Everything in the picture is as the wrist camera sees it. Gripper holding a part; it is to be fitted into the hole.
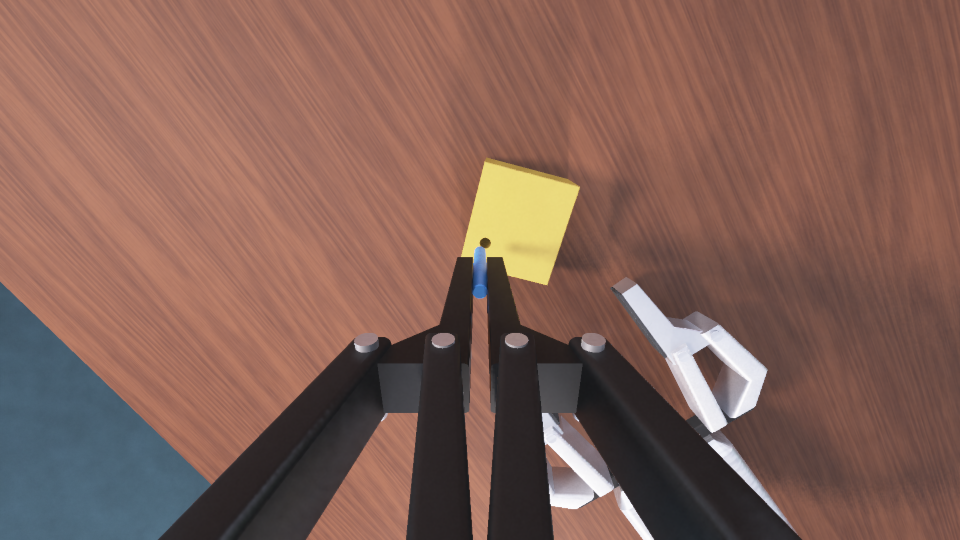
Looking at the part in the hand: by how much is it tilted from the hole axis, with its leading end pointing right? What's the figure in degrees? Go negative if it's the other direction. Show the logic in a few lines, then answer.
Leading end at (480, 251)
30 mm back along its center line: (480, 279)
If it were straight, that would be at (476, 279)
The difference has a component of 3.7 px right
At about 3.29 px/mm, that's 3.7 / 3.29 = 1.1 mm
Its back end leans asin(1.1 / 30) = 2° that way, so its leading end points left
=> -2
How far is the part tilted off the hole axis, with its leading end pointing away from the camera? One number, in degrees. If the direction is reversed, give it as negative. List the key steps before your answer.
Leading end at (480, 251)
30 mm back along its center line: (480, 279)
If it were straight, that would be at (476, 279)
The difference has a component of 0.4 px closer to the camera
At about 3.08 px/mm, that's 0.4 / 3.08 = 0.1 mm
Its back end leans asin(0.1 / 30) = 0° that way
=> 0
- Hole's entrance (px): (485, 243)
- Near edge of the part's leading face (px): (480, 246)
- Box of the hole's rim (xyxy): [479, 237, 490, 248]
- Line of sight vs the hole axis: 15°
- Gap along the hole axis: 11.2 mm
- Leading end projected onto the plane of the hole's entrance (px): (481, 243)
